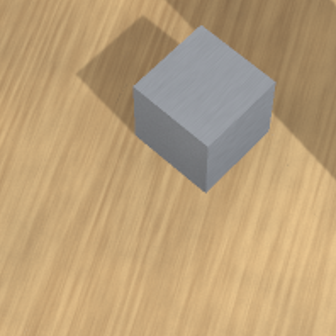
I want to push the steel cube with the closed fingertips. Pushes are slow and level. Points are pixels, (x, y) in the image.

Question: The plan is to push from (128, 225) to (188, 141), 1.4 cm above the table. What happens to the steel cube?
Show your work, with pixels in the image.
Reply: In the image, it goes mostly up.
The center of mass is at (203, 109). Projected to the push's height, it's at (202, 119).
The push's line passes through the center of mass.
Pushing up, through the center of mass, slides it with almost no turn.
Answer: It slides along with almost no turn.
